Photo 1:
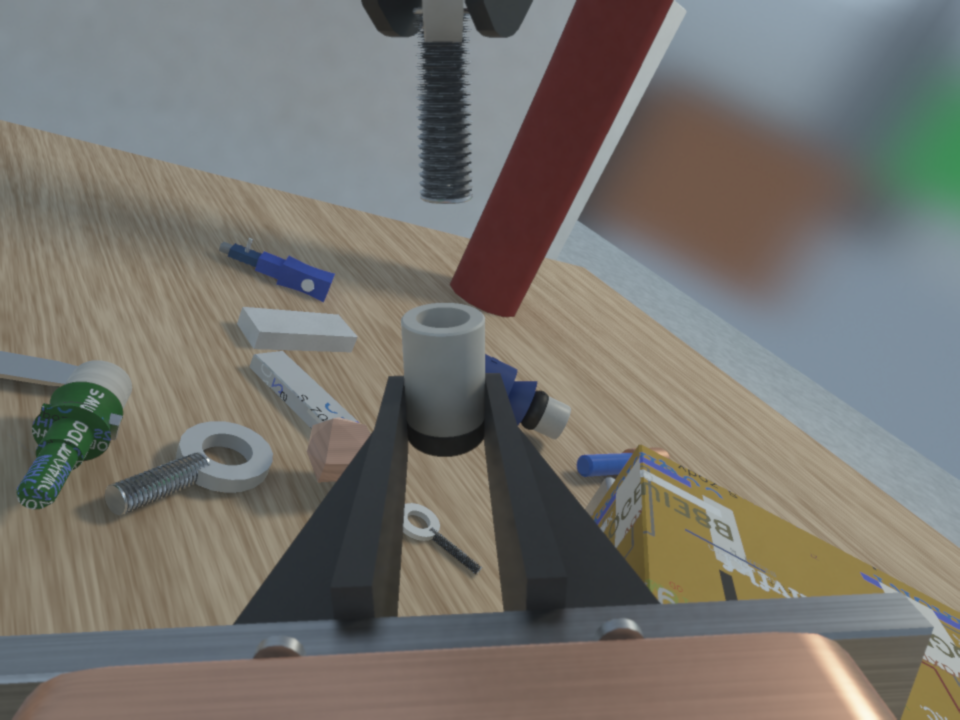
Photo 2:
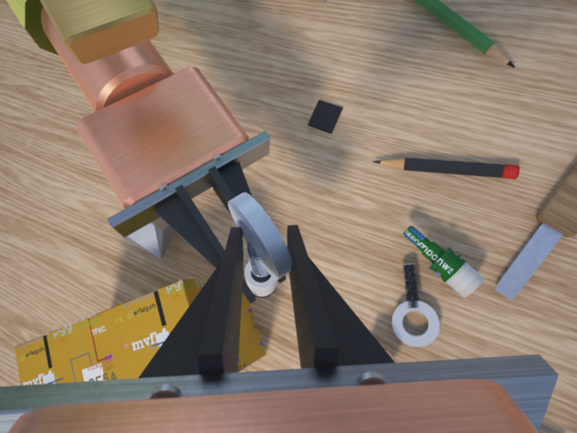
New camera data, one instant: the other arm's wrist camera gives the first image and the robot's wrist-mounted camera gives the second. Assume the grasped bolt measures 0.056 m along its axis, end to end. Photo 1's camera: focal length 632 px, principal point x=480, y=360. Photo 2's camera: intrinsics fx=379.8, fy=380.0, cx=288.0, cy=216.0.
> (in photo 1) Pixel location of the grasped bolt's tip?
x=446, y=198
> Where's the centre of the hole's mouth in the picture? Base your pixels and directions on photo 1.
x=443, y=317
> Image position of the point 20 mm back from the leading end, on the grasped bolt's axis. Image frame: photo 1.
x=443, y=79
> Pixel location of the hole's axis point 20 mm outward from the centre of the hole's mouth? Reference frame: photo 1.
x=440, y=215
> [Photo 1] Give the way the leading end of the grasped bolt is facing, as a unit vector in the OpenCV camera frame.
[0.00, 0.90, 0.44]
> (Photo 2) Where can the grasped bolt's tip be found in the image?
x=261, y=266
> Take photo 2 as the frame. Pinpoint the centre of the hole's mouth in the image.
x=261, y=271
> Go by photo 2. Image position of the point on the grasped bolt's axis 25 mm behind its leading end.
x=260, y=249
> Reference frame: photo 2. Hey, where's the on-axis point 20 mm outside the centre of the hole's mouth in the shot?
x=260, y=261
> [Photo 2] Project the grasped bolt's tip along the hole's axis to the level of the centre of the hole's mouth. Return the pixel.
x=262, y=277
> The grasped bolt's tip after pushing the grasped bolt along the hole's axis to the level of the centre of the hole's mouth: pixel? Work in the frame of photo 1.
x=448, y=312
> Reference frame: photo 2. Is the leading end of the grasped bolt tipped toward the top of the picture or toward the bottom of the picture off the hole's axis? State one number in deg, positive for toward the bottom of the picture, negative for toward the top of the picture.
0
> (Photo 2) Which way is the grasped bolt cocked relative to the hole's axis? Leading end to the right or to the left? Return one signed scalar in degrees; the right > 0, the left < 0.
0
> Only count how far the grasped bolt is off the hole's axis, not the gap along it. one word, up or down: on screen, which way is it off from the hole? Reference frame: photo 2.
down
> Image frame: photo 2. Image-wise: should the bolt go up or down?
Up
